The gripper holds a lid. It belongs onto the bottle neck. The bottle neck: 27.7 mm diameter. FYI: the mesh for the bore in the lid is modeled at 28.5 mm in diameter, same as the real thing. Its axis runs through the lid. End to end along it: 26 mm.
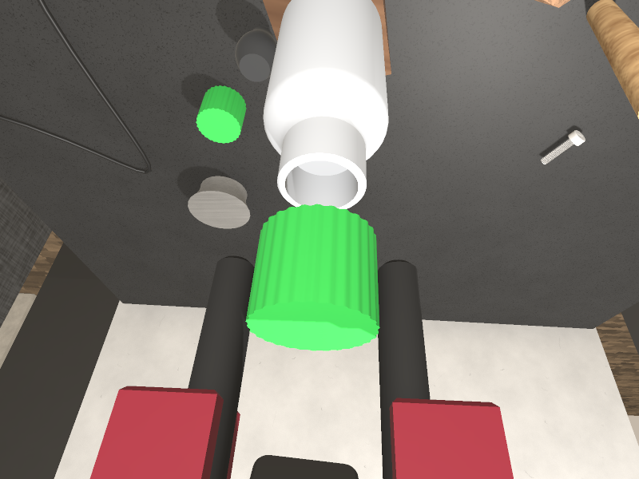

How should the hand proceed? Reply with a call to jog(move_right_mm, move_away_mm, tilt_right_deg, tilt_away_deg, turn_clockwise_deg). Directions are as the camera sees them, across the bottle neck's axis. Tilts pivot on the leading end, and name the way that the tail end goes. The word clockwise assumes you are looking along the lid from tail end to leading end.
jog(0.0, 0.1, 0, 0, 0)
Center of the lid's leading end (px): (318, 240)
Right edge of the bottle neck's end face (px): (364, 190)
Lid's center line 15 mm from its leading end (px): (315, 288)
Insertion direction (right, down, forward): [0.05, -0.83, 0.56]
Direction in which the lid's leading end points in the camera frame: [0.05, -0.83, 0.56]
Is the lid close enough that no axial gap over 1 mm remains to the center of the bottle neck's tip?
No
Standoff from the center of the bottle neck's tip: 19.9 mm
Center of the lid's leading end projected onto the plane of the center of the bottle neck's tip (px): (321, 187)
